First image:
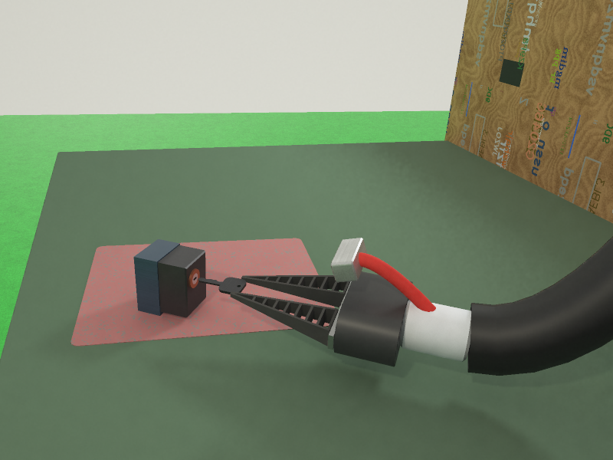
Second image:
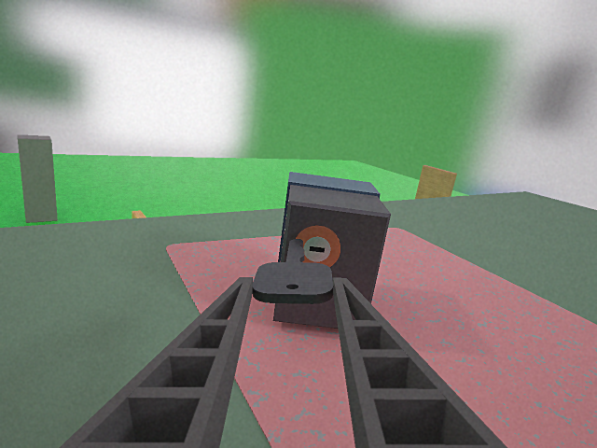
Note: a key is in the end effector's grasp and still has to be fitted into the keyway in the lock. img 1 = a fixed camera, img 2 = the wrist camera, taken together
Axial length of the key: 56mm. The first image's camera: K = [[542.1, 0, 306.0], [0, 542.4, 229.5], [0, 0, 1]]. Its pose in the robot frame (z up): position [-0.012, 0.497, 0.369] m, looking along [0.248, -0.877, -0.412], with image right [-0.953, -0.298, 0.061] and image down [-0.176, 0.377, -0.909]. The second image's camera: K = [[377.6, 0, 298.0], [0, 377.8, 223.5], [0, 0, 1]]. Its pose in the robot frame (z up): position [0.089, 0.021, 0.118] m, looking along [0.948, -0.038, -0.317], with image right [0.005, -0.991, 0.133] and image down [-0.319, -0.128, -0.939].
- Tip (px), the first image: [198, 279]
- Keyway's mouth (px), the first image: [195, 278]
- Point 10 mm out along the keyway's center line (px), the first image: [202, 280]
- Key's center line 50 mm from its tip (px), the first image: [238, 287]
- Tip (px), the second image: [298, 241]
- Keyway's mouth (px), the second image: [317, 249]
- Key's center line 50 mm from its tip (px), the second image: [292, 290]
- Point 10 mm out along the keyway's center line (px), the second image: [318, 257]
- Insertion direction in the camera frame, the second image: [0.00, -0.32, 0.95]
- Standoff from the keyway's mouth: 9.9 mm
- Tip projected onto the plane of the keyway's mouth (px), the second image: [298, 233]
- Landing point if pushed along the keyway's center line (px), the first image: [190, 277]
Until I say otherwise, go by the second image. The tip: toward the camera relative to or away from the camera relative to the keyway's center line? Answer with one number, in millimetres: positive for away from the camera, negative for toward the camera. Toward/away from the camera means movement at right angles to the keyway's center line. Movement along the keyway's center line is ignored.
-8.6
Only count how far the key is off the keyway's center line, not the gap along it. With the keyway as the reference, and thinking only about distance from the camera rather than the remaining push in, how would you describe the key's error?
Closer to the camera than the target
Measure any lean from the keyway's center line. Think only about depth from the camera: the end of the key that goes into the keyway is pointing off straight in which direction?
Away from the camera
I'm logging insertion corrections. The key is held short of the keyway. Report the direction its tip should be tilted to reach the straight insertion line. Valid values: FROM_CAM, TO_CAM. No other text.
TO_CAM
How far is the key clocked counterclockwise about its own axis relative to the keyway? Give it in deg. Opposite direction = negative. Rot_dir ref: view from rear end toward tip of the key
7.4
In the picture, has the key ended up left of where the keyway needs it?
Yes
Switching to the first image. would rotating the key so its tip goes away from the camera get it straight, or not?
no
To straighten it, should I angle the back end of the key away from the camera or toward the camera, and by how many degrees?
Away from the camera, 3.1 degrees
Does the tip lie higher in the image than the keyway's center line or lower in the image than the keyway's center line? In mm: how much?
Higher, 0.2 mm
